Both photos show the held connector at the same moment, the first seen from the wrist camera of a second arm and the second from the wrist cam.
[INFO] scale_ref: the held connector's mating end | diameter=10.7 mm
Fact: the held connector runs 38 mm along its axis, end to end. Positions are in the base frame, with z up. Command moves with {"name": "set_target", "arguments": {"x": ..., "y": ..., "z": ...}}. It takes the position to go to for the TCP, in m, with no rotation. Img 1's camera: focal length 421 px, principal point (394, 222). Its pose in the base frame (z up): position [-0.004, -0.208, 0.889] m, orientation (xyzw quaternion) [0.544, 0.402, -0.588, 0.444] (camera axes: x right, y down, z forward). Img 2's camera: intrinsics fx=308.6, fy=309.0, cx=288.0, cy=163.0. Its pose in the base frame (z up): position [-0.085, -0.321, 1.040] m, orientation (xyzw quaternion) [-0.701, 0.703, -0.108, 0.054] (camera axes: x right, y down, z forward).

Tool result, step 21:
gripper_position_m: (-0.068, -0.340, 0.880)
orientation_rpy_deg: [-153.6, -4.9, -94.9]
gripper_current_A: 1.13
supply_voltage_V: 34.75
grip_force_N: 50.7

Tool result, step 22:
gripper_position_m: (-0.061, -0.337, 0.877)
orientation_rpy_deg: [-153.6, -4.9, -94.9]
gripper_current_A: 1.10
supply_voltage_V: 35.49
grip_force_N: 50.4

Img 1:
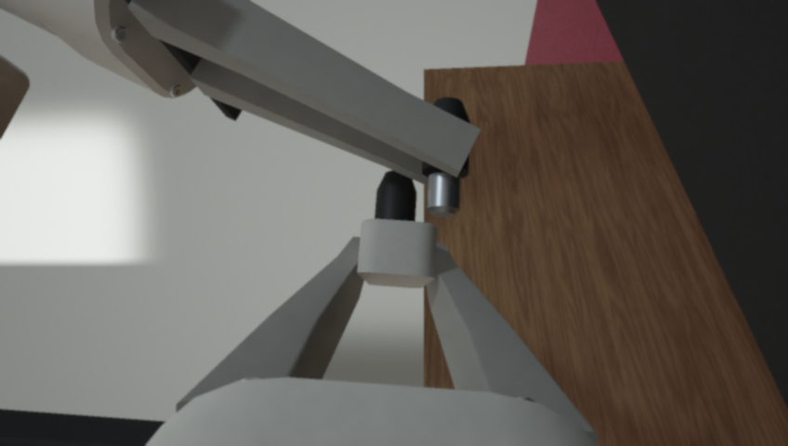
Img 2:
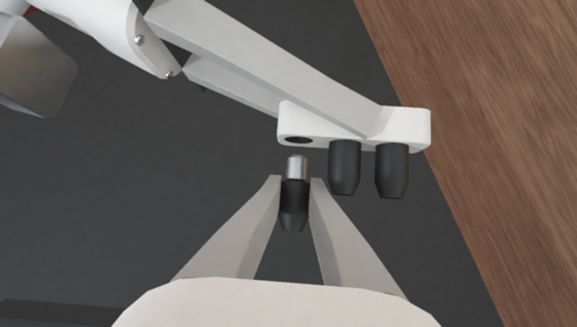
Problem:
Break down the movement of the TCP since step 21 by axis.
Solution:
(0.007, 0.003, -0.003)
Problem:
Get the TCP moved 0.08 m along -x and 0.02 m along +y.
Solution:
{"name": "set_target", "arguments": {"x": -0.141, "y": -0.317, "z": 0.877}}
